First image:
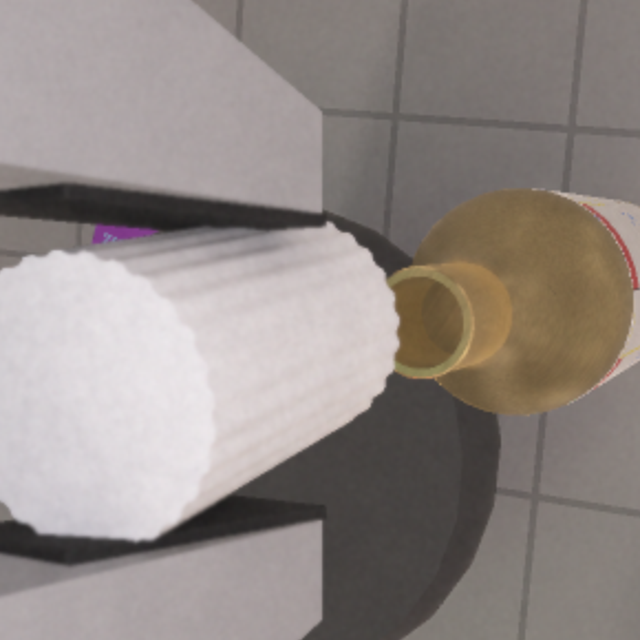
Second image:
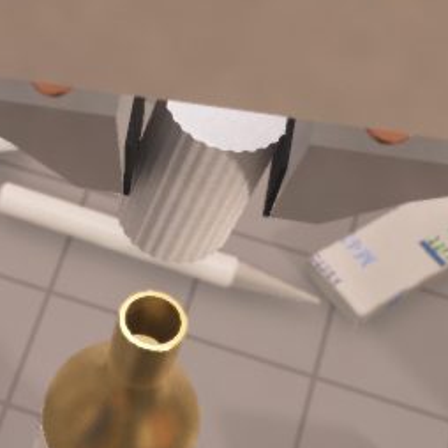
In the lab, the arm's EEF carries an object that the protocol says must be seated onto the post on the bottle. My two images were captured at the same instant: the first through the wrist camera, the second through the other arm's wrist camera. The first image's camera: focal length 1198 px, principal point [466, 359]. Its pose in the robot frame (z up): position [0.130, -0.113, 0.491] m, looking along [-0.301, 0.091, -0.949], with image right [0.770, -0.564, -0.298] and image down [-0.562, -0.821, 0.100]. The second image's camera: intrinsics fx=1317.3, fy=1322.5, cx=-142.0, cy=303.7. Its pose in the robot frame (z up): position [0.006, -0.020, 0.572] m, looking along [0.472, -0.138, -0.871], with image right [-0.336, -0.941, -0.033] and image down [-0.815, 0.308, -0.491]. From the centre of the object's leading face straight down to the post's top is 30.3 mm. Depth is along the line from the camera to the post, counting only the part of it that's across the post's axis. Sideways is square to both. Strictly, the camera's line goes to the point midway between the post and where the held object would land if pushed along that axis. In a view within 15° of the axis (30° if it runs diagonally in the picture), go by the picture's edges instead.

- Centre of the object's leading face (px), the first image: [296, 325]
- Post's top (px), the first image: [419, 323]
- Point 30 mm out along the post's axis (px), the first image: [290, 350]
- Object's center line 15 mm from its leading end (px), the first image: [198, 360]
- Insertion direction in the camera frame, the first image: [0.30, -0.10, 0.95]
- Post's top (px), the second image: [152, 320]
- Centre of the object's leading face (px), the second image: [173, 214]
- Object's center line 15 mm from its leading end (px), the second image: [201, 156]
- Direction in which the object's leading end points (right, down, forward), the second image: [-0.05, 0.47, 0.88]
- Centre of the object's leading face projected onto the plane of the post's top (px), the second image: [141, 313]
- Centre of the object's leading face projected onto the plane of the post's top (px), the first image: [426, 303]
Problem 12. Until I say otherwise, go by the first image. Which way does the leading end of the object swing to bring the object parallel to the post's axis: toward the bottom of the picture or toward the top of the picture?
Down
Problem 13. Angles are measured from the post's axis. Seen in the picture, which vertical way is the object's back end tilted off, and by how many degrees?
Down, 5°
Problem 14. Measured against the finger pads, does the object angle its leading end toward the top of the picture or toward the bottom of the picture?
Up
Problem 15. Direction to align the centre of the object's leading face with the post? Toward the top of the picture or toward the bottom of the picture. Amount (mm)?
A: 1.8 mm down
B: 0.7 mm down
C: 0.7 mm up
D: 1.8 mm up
A
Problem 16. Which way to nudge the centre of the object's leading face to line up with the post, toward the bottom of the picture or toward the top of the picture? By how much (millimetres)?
1.8 mm down
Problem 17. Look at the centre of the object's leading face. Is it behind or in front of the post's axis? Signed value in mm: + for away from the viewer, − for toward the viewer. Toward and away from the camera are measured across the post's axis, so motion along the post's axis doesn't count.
-1.1
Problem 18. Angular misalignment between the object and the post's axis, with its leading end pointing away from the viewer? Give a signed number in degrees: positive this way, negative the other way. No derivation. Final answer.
-1
